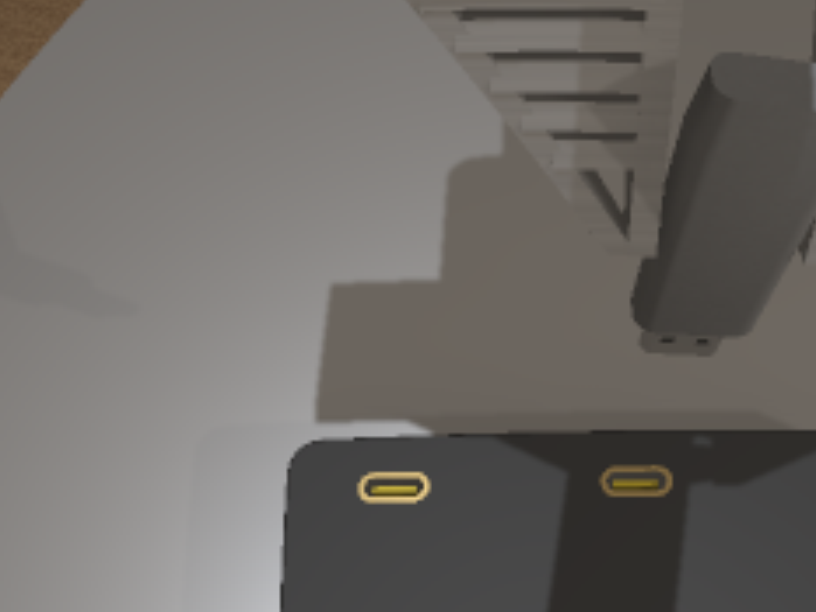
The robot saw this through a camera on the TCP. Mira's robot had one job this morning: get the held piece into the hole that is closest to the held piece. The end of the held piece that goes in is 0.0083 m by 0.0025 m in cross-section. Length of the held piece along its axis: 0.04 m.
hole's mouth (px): (636, 481)
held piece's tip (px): (678, 345)
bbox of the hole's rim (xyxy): [606, 471, 666, 491]
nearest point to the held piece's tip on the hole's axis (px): (672, 355)
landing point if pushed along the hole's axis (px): (641, 473)

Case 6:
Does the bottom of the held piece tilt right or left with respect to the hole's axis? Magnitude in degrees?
left, 4°

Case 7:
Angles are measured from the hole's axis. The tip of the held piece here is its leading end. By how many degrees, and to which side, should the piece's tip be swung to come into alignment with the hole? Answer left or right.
4 degrees, right

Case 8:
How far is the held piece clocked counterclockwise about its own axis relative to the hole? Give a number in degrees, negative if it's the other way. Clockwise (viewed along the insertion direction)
-1

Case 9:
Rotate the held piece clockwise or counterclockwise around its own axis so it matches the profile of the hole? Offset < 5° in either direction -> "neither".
neither

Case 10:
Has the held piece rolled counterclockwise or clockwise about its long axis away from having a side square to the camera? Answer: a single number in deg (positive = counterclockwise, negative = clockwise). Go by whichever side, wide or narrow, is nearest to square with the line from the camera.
23
